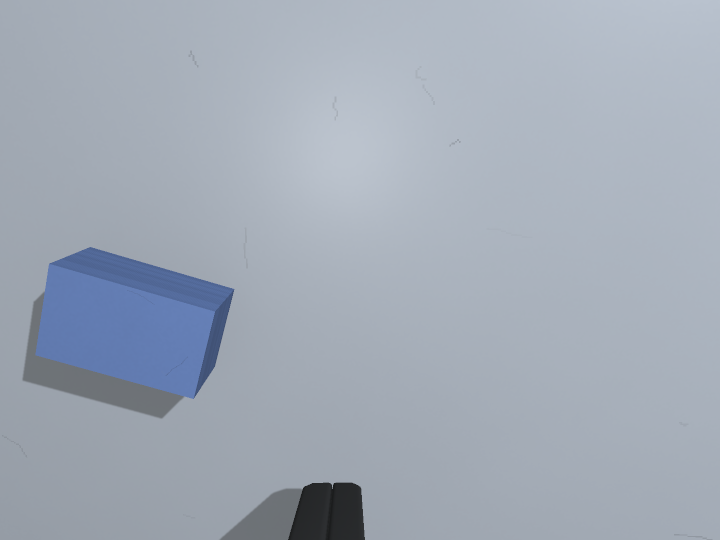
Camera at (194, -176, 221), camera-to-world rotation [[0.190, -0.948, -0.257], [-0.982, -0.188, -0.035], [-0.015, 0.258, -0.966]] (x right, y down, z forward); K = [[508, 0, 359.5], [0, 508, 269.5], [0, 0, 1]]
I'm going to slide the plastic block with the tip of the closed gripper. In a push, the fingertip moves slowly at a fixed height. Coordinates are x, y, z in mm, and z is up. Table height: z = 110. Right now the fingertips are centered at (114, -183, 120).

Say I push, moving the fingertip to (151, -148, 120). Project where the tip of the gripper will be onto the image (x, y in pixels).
(198, 312)

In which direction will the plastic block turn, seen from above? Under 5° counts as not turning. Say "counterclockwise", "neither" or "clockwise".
counterclockwise

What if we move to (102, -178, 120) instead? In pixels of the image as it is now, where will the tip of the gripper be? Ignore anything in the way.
(301, 527)
